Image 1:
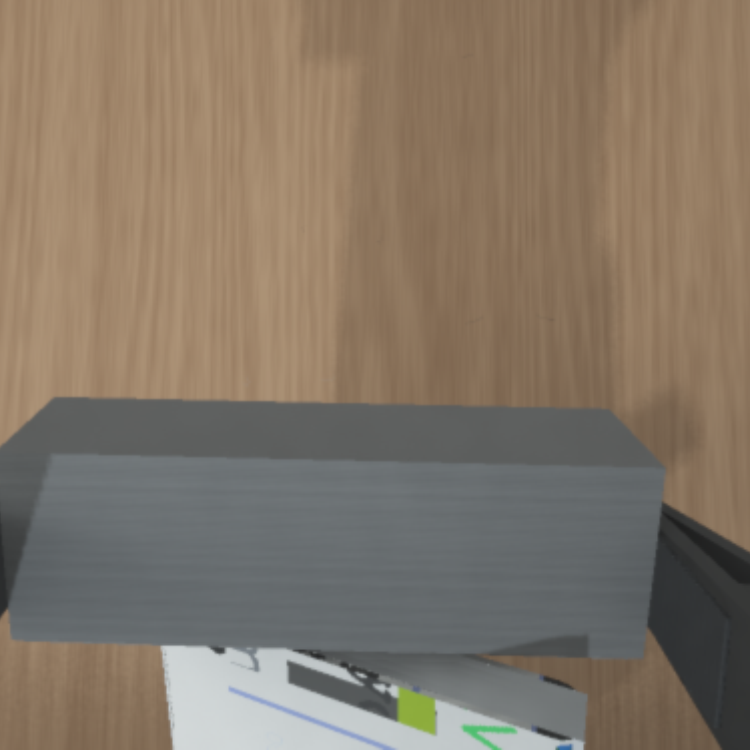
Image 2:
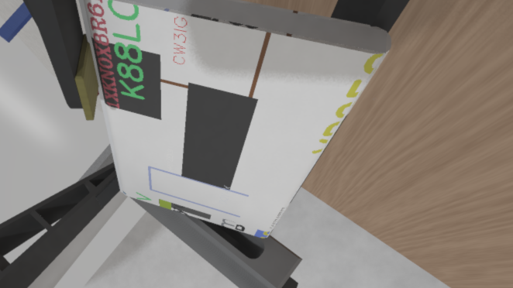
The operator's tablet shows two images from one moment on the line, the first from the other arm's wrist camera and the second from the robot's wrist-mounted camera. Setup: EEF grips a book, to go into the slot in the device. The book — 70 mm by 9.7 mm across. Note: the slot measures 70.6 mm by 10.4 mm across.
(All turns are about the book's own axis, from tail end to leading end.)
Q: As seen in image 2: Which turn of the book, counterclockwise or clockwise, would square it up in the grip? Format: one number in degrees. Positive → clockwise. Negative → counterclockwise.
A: -20

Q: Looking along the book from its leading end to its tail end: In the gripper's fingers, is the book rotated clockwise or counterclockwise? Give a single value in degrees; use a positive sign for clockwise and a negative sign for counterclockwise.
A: -20

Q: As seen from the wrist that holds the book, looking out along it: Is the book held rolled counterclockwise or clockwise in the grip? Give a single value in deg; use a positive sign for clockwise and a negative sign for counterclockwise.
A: 20

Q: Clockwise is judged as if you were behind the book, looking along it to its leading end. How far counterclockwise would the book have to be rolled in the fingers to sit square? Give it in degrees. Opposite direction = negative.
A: 20
